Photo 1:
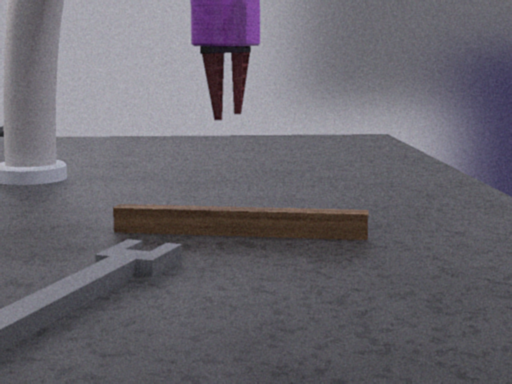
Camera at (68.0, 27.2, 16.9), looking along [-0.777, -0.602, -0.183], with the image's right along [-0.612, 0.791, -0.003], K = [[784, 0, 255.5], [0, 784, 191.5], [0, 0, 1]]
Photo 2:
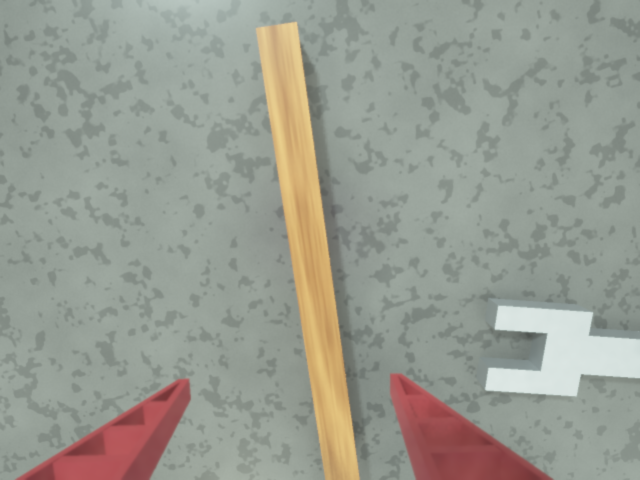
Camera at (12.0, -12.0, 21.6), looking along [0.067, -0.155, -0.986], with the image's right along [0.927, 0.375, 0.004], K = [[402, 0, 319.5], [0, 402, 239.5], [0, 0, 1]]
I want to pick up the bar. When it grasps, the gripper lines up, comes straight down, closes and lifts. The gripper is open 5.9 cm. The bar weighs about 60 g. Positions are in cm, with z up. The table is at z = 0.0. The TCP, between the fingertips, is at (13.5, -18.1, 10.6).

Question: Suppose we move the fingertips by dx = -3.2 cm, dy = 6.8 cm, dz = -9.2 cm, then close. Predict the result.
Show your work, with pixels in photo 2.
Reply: Open fingertips: (232, 147) and (352, 144)
Their height above the table: 1.4 cm
Way in: clear.
The fingers overlap it by 1.0 cm from their tips.
Width at the pads: 1.9 cm
Once gripped, the pads press on it about 5° from head-on.
Weight: about 60 g
Center of mass: (313, 270), 6.4 cm horizontally from the middle of where it's gripped
The pads can hold that.
Answer: It's held firmly, and lifts cleanly.

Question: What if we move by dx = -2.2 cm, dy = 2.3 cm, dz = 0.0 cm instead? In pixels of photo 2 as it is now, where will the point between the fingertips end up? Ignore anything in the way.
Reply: (245, 288)

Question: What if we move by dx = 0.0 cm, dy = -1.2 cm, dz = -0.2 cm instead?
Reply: (276, 415)
